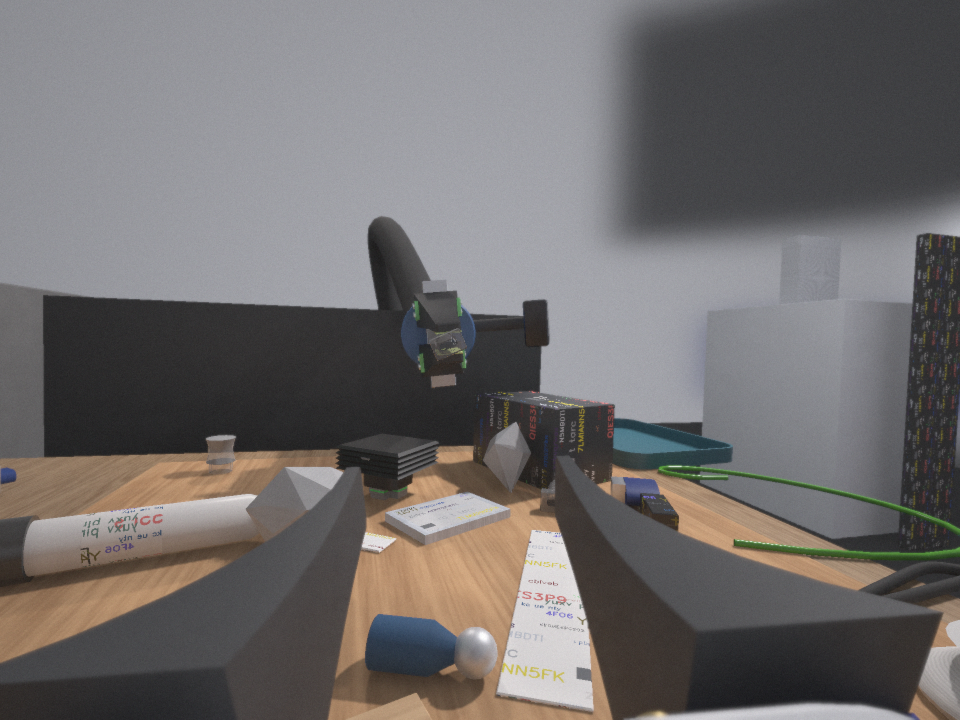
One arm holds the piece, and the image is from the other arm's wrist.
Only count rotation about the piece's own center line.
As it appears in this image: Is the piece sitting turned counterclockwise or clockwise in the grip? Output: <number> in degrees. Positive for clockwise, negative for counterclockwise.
-18
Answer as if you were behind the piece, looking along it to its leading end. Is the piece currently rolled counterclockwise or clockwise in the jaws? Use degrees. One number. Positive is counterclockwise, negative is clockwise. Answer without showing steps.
-18
